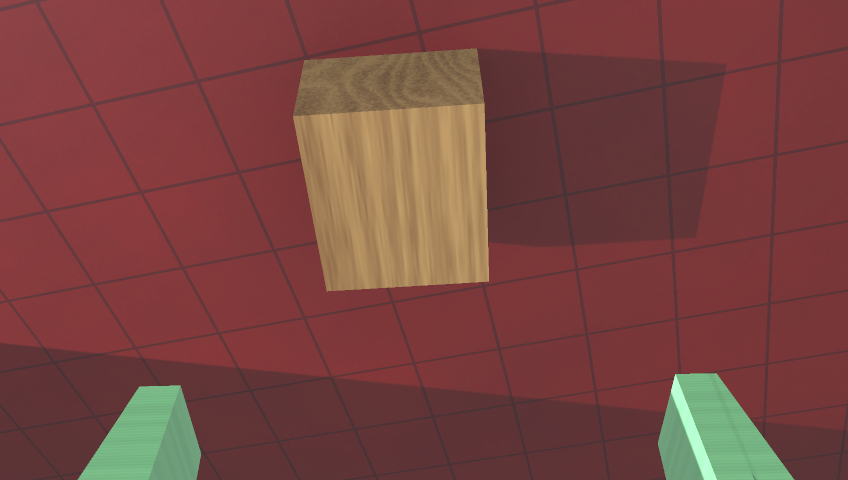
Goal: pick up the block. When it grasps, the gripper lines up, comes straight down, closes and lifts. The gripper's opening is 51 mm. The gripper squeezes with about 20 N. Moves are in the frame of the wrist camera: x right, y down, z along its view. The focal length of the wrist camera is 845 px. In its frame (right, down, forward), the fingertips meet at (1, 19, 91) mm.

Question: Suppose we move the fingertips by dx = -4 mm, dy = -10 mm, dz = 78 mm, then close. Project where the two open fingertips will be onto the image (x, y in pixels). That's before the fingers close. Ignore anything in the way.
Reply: (279, 289) and (535, 283)

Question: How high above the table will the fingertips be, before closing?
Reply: 8 mm

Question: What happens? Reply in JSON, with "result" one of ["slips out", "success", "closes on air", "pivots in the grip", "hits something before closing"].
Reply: {"result": "closes on air"}

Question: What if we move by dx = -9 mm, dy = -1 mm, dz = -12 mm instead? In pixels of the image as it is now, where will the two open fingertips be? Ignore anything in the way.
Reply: (56, 442) and (605, 429)

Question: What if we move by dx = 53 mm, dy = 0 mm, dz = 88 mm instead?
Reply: (556, 331) and (797, 326)

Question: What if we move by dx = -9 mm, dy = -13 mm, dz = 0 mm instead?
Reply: (106, 303) and (581, 292)

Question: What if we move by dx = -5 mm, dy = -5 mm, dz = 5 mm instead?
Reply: (160, 364) and (612, 354)

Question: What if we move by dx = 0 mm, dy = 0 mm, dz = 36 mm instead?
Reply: (260, 369) and (599, 361)
